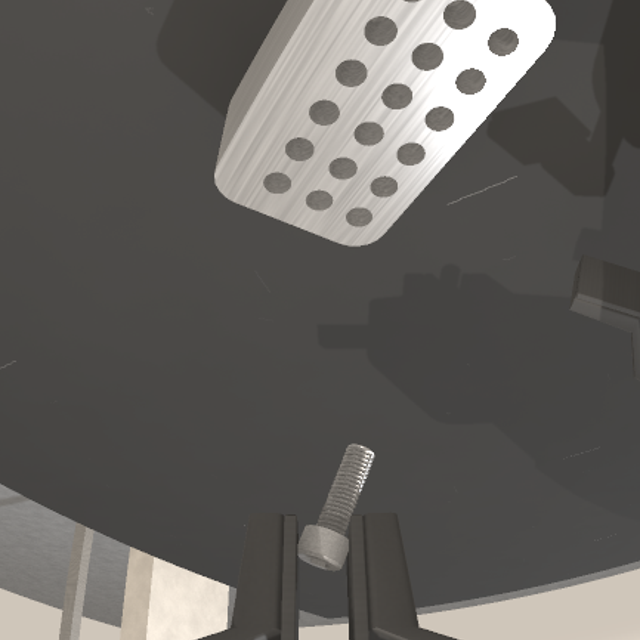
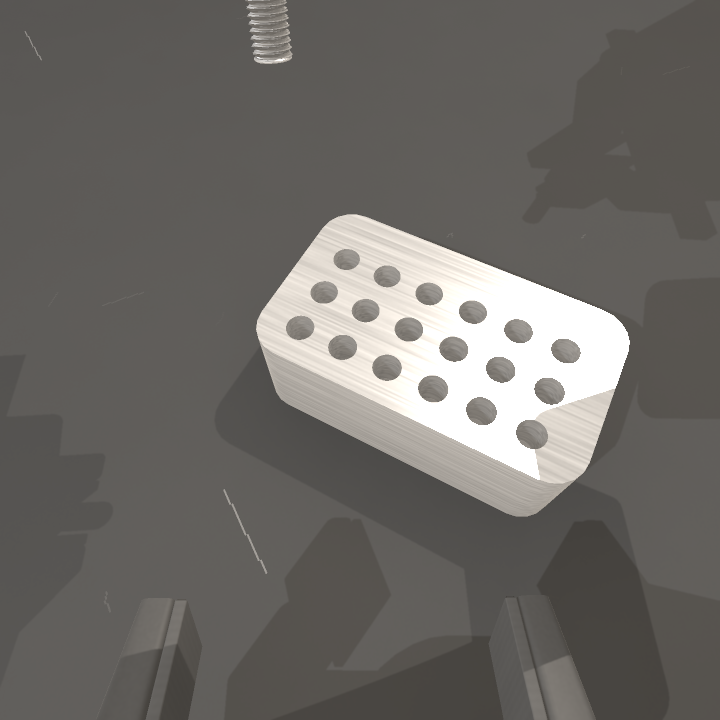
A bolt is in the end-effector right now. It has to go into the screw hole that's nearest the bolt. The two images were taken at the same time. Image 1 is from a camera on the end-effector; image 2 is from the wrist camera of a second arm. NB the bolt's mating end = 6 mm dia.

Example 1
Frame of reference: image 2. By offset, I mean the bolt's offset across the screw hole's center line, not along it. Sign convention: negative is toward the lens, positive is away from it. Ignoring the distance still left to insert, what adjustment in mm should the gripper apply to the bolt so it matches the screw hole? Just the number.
-2.1

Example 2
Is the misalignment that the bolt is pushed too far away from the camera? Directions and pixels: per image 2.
Yes

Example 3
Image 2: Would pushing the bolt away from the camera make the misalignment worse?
Yes

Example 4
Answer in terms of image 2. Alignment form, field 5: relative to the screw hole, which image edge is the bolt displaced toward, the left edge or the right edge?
Right edge

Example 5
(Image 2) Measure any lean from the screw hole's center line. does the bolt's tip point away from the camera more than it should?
no

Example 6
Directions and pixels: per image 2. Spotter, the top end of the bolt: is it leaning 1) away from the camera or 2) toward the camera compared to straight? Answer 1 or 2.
1
